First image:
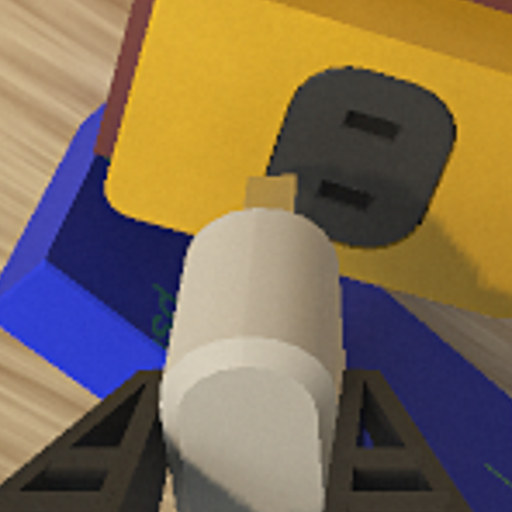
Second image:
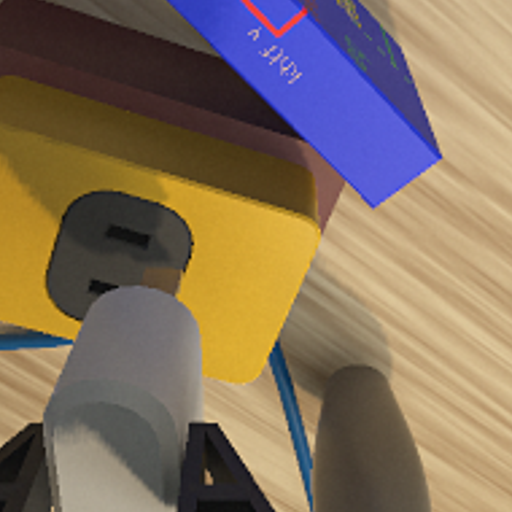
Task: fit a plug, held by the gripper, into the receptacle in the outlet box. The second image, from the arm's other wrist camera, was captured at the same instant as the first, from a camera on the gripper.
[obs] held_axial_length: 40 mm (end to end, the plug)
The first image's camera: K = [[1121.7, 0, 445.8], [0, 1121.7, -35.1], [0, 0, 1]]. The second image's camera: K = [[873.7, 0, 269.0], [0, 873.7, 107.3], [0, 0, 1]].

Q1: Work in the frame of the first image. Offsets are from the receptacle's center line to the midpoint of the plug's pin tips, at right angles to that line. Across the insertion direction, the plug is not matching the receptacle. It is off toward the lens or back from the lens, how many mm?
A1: Back from the lens, 2.4 mm.

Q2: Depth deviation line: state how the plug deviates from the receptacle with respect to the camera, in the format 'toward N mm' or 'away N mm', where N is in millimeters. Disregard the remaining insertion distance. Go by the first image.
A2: away 2.4 mm

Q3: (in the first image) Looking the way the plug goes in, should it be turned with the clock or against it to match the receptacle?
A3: With it

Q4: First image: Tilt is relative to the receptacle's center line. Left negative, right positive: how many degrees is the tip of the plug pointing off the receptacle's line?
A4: -5°

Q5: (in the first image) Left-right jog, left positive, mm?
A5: -9.9 mm

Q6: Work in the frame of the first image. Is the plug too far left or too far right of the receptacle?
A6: left

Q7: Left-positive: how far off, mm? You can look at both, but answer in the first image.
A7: 9.9 mm
